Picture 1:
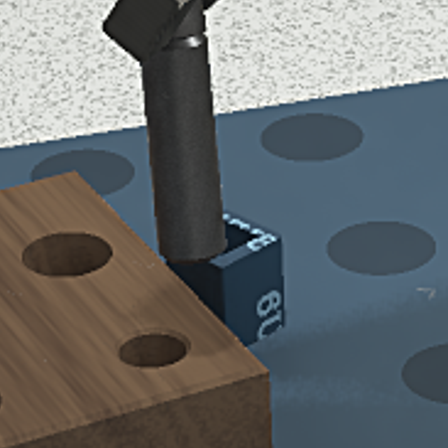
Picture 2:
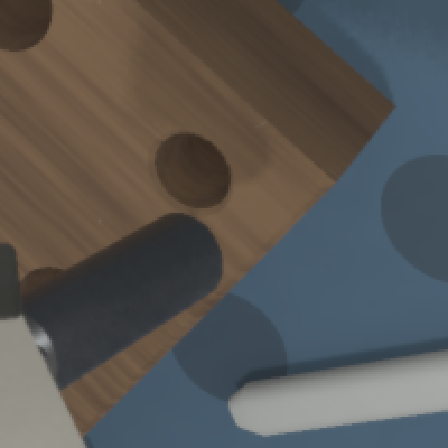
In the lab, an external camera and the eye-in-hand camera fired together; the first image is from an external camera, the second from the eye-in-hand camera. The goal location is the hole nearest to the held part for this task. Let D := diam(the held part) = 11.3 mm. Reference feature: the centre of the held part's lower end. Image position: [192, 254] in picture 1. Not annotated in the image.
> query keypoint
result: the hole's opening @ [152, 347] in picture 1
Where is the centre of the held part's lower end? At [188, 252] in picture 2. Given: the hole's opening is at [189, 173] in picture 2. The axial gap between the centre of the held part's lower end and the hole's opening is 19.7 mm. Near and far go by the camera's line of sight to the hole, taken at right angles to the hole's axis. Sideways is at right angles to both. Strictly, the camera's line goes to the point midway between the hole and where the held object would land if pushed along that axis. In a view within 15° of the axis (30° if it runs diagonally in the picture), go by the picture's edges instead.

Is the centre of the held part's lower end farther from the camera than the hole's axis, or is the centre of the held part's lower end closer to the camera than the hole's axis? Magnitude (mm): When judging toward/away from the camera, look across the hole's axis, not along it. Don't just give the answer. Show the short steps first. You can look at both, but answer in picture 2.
Picture 2: leading end at [188, 252], hole at [189, 173]
Picture 1: leading end at [192, 254], hole at [152, 347]
Let g be the gap along the axis, d the offset away from picture 2's camera, and s the offset to the right in picture 2
s ≈ 6.9 mm
In picture 2 it looks 7.3 mm out along the axis: 0.59 g + 0.8 d - 0.02 s = 7.3
In picture 1 it looks 14.7 mm out along the axis: 0.86 g - 0.2 d - 0.47 s = 14.7
Solving: g = 19.7 mm, d = -5.2 mm
So: closer, 5.2 mm
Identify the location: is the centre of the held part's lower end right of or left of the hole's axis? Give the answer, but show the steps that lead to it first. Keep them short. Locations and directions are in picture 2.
Leading end at [188, 252], hole at [189, 173]
Gap along the axis ≈ 19.7 mm
Pushed straight in, it lands at [248, 185]
Its miss has a component of 51.0 px right
Scale that way ≈ 7.41 px/mm
Offset = 51.0 / 7.41 = 6.9 mm
So: right
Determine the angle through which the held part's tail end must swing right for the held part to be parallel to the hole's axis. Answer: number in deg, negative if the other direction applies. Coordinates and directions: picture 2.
10
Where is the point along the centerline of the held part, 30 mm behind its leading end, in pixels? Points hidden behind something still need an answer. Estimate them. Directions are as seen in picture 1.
[176, 79]
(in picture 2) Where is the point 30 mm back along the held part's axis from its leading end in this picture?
[50, 335]
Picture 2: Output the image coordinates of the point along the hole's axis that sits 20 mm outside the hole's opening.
[126, 239]
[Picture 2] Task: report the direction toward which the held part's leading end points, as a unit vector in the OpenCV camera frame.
[0.63, -0.15, 0.76]
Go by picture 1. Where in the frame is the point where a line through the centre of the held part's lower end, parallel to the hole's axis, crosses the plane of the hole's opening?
[198, 358]
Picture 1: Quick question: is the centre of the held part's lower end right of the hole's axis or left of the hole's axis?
right
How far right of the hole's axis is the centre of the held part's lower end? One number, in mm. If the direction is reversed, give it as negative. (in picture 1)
7.6
